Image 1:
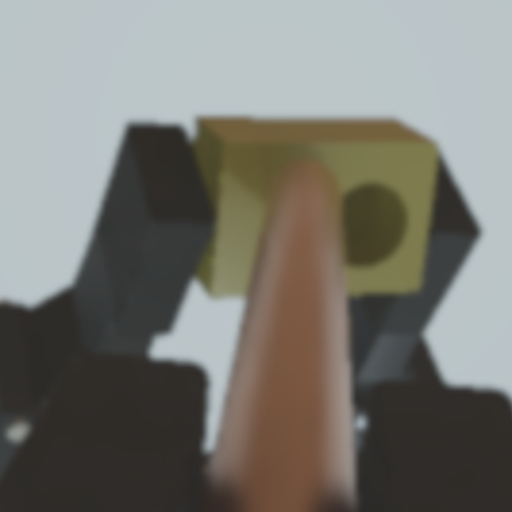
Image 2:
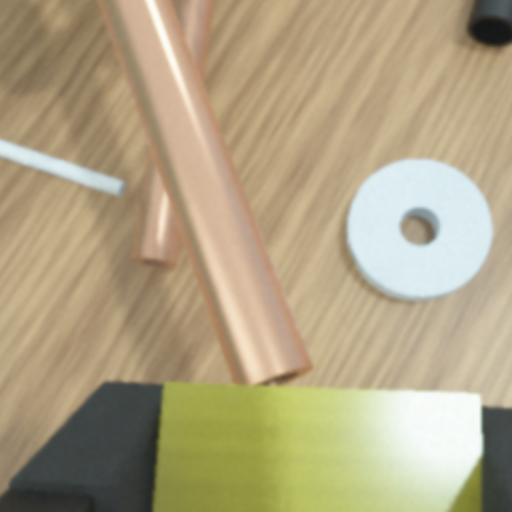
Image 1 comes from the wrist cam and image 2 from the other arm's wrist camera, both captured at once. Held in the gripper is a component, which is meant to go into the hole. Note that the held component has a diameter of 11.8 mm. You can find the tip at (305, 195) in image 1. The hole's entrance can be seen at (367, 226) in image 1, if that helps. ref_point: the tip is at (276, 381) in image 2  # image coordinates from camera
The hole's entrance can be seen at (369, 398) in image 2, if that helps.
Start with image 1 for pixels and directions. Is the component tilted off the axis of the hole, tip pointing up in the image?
No
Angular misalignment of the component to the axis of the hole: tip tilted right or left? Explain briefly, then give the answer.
Tip at (305, 195)
50 mm back along its center line: (296, 292)
If it were straight, that would be at (454, 319)
The difference has a component of 146.1 px left
At about 7.67 px/mm, that's 146.1 / 7.67 = 19.0 mm
Its rear end leans asin(19.0 / 50) = 22° that way, so its tip points right
Answer: Right
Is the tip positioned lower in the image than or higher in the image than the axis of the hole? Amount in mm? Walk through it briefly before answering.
Tip at (305, 195), hole at (367, 226)
Gap along the axis ≈ 2.4 mm
Pushed straight in, it lands at (299, 190)
Its miss has a component of 43.8 px up in the image
Scale that way ≈ 5.81 px/mm
Offset = 43.8 / 5.81 = 7.5 mm
Answer: 7.5 mm higher
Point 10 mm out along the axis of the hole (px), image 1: (393, 246)
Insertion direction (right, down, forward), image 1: [-0.34, -0.26, 0.90]
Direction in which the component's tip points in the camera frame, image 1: [0.05, -0.19, 0.98]
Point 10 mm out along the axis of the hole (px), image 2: (370, 326)
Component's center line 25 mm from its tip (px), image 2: (219, 230)
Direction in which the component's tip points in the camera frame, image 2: [0.36, 0.89, -0.27]
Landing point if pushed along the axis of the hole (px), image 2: (275, 398)
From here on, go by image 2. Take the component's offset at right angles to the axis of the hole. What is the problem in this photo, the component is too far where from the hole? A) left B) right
A
